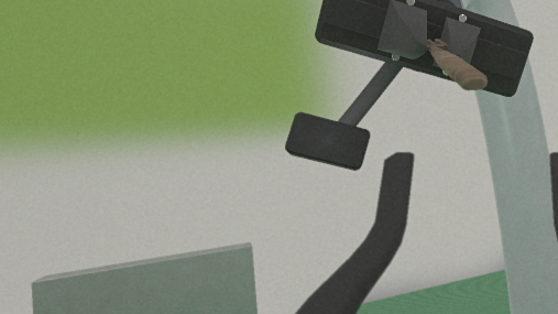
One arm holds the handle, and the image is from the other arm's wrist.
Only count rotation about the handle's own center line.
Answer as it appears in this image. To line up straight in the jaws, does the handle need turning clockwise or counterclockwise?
Clockwise
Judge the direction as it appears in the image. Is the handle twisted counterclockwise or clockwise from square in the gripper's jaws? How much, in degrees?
19° counterclockwise
